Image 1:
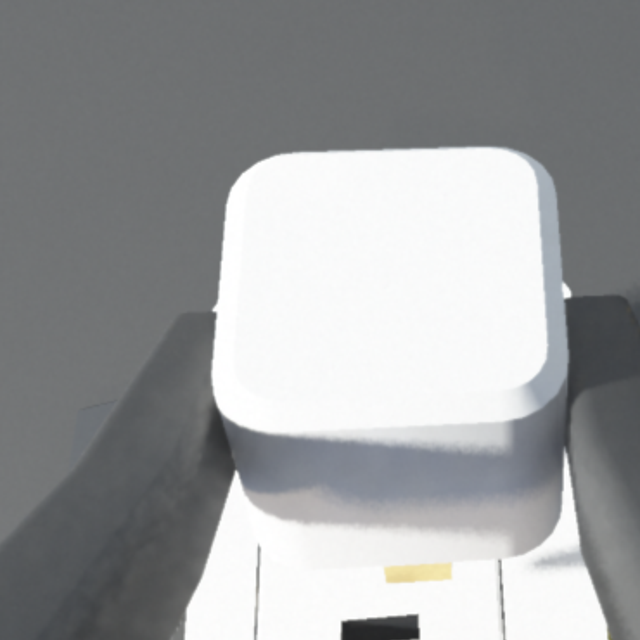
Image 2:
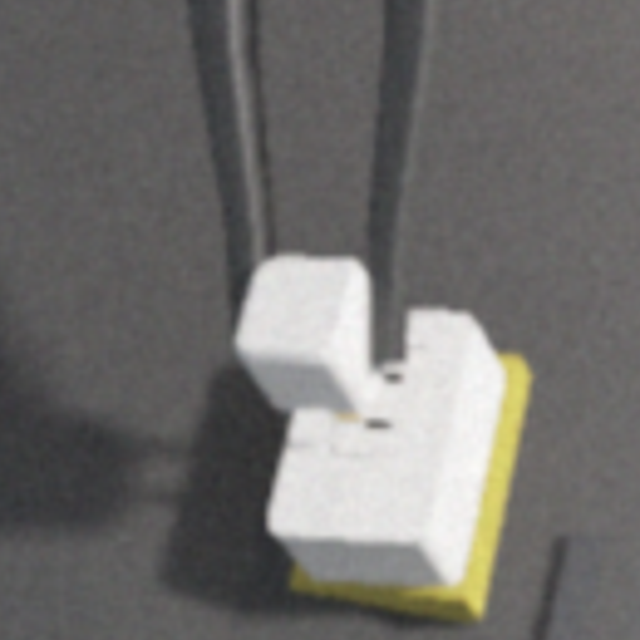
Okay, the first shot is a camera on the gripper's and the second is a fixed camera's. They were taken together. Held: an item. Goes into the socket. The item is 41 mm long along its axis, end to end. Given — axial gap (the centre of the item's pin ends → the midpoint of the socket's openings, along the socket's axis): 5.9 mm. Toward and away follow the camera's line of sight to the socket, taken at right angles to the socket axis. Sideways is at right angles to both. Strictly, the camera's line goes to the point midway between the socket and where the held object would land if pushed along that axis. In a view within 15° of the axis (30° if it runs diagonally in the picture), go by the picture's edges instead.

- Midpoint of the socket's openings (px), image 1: (379, 570)
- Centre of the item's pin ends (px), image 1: (419, 516)
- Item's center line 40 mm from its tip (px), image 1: (392, 274)
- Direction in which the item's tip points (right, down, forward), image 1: [-0.06, 0.62, 0.78]
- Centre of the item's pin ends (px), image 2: (356, 397)
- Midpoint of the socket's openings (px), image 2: (383, 401)
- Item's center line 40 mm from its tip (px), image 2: (297, 309)
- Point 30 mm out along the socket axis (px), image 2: (342, 338)
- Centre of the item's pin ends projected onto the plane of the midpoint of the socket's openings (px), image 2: (364, 409)
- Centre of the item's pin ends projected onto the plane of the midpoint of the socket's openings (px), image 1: (423, 545)
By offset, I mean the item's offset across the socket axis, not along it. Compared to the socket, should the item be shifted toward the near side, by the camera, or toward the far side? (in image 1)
Toward the near side, 1.8 mm.
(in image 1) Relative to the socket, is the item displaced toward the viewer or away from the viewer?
Away from the viewer
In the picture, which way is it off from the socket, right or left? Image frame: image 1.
right
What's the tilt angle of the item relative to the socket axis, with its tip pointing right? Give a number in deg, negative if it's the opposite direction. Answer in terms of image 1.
-1
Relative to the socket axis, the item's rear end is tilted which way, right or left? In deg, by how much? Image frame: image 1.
Right, 1°
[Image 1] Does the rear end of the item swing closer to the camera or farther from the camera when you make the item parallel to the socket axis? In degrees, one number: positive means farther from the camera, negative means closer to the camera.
1
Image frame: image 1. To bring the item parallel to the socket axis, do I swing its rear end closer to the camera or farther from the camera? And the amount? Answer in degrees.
Farther, 1°
